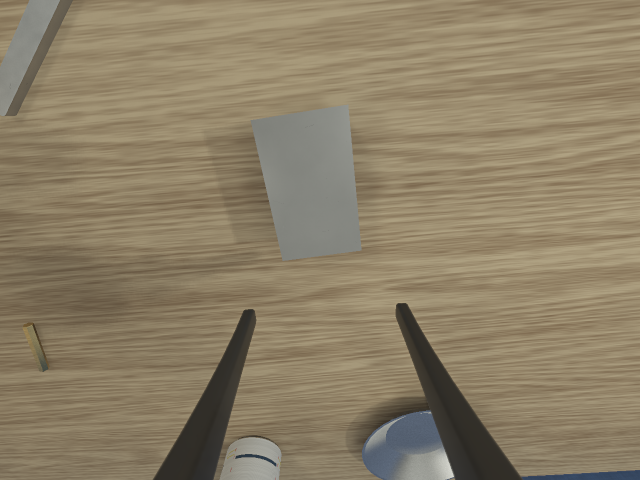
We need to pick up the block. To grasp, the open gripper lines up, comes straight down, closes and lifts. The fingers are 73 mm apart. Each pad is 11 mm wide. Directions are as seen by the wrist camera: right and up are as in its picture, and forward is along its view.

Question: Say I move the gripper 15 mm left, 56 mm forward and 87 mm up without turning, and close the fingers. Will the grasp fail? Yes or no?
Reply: No
